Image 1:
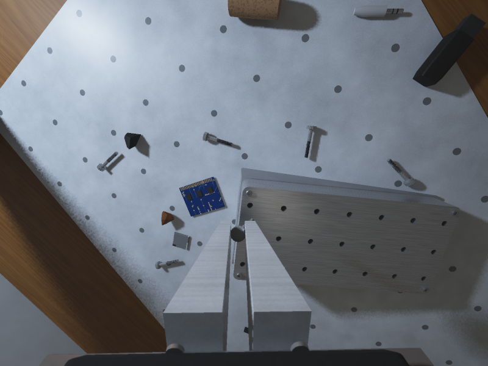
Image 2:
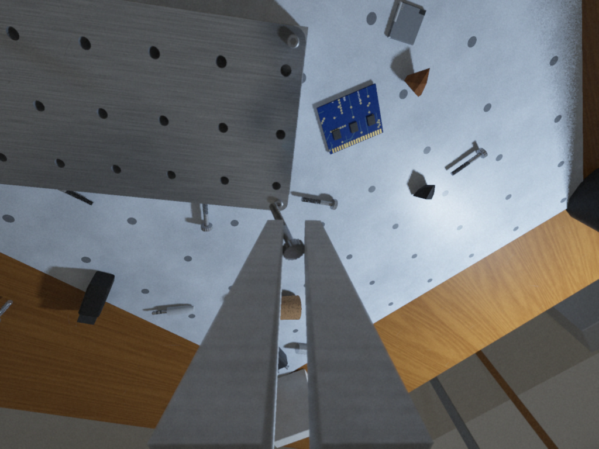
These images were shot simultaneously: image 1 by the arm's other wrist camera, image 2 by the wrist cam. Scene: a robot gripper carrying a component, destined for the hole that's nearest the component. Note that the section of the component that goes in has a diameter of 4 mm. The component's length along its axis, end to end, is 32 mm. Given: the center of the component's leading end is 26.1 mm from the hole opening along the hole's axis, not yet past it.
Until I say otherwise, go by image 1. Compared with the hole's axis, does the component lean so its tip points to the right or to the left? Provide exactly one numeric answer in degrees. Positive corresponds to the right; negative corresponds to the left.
18.2
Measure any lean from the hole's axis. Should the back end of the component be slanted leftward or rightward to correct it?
It should be slanted rightward.
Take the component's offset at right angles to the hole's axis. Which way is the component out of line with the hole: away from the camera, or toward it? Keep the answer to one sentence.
It is out of line away from the camera.
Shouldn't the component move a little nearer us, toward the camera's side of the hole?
Yes
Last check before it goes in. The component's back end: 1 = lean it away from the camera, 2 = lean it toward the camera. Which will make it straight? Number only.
1
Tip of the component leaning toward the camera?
No
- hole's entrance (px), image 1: (250, 205)
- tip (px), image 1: (251, 221)
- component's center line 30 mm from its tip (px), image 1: (238, 233)
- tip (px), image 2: (272, 205)
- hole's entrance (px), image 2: (276, 186)
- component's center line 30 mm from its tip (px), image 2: (293, 249)
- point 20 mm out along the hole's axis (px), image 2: (274, 203)
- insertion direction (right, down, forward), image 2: [-0.01, -0.55, 0.83]
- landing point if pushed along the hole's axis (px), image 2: (276, 182)
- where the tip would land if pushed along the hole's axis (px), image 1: (250, 207)
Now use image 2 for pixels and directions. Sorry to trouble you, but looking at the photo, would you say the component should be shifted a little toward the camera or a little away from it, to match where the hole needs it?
away
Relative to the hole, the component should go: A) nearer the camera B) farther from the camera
B
